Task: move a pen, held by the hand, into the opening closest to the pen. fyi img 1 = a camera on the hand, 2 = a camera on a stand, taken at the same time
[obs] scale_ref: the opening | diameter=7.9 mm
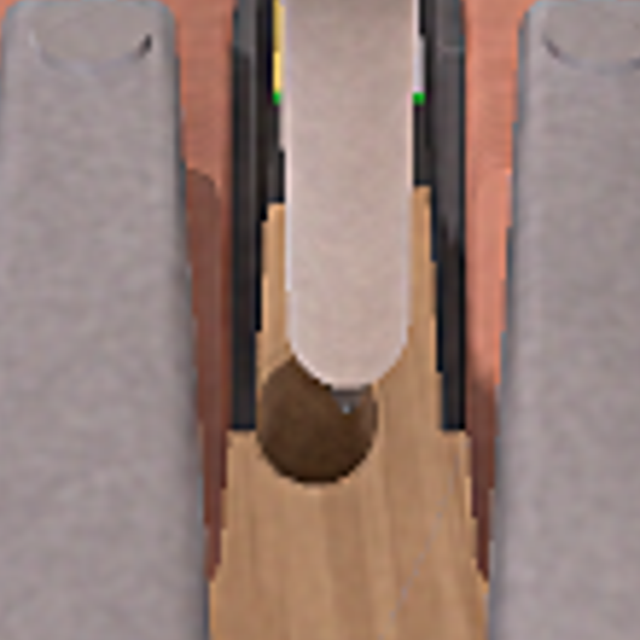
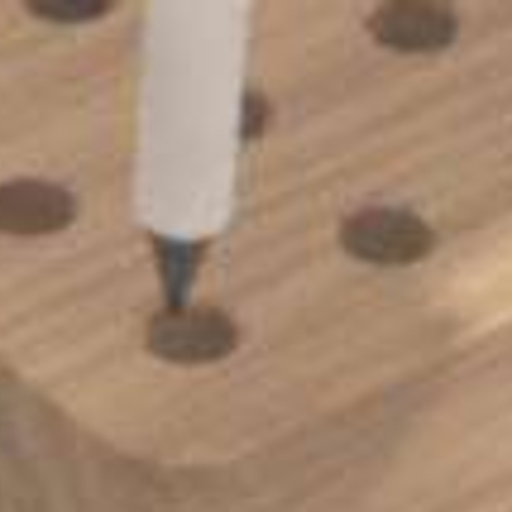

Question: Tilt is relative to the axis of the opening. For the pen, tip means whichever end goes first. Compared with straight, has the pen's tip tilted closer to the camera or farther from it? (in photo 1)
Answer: Farther from the camera.

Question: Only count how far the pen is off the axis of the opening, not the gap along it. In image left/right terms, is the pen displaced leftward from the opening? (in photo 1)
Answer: No

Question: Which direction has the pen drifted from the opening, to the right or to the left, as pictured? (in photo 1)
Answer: It has drifted to the right.

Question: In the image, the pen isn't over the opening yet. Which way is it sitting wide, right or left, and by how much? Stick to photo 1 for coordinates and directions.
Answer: Right, 2.0 mm
